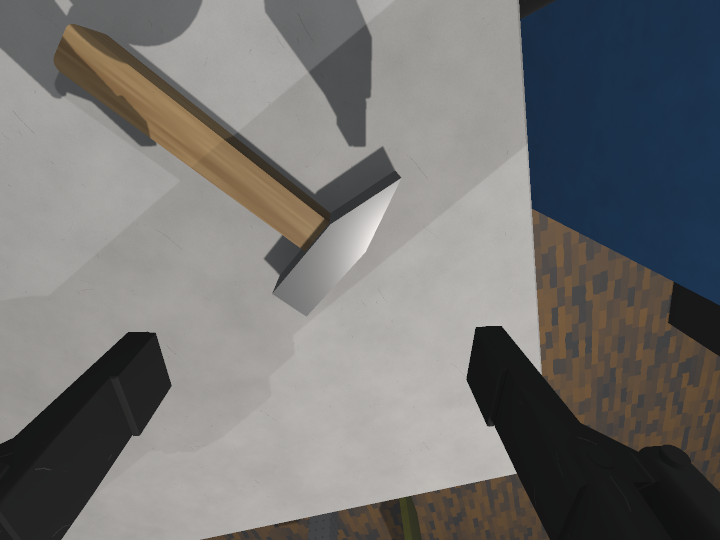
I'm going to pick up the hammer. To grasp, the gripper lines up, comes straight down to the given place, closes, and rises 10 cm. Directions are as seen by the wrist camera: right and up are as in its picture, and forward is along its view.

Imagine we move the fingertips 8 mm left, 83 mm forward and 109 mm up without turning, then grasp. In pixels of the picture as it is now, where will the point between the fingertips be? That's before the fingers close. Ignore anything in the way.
(322, 134)

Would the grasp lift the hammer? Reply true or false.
false
